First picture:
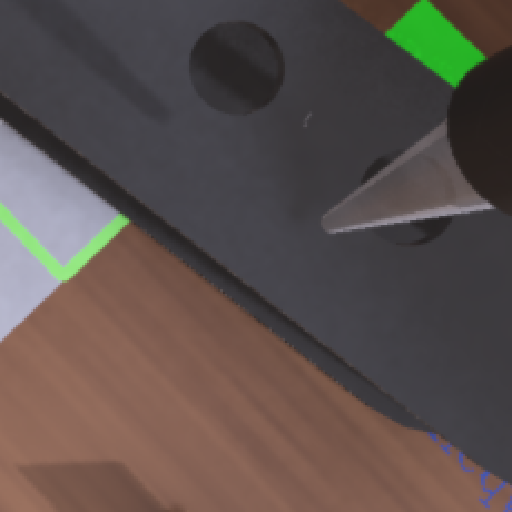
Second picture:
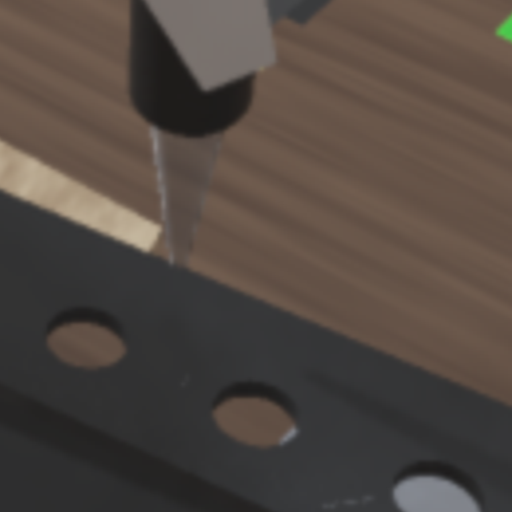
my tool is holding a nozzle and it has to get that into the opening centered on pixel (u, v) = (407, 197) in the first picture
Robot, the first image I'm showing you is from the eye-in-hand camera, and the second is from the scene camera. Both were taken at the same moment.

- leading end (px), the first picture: (329, 223)
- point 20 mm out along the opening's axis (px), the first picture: (480, 206)
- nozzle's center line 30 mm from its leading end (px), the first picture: (471, 163)
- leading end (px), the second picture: (178, 264)
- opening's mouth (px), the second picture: (86, 337)
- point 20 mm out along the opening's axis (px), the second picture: (98, 227)
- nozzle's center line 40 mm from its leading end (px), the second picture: (190, 86)
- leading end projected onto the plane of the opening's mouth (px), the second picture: (171, 318)
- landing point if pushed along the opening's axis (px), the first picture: (302, 217)
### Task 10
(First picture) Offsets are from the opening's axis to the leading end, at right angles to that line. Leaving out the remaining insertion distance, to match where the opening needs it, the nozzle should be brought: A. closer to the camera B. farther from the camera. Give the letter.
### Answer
B
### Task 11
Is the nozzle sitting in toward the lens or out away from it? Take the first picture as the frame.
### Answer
in
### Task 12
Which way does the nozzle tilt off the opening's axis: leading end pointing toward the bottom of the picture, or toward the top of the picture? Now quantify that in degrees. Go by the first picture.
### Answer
down, 14°
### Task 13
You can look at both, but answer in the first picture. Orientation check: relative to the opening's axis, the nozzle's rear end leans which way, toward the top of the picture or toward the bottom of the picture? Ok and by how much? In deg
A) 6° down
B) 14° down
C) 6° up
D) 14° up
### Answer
D
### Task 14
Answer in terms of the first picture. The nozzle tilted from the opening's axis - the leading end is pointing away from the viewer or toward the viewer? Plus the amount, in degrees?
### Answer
toward, 5°
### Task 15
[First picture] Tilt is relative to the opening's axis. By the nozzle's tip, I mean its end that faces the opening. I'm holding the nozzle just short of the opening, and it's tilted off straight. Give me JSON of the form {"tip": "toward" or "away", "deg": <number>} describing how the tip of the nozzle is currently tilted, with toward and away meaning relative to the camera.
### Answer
{"tip": "toward", "deg": 5}
